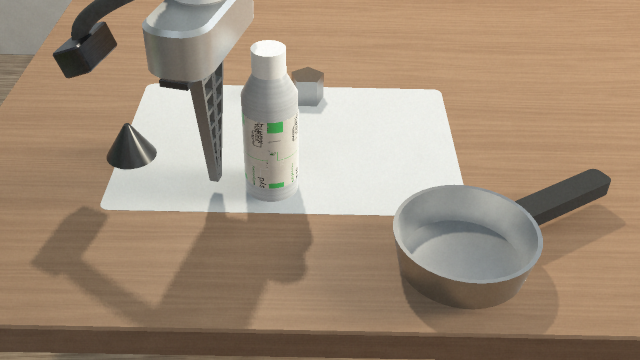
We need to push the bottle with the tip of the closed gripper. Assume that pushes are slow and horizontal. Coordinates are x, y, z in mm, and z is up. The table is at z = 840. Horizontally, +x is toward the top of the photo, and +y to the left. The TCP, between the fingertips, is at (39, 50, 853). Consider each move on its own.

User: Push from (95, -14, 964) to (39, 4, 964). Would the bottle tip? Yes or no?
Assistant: Yes

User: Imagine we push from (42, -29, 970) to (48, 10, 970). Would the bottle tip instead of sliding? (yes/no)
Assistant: yes

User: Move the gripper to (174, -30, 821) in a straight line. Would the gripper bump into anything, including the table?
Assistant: Yes

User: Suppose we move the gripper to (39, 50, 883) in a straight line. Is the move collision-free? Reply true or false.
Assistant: true

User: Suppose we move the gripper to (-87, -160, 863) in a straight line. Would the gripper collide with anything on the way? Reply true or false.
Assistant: true

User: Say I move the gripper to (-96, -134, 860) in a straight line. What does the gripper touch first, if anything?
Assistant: The bottle
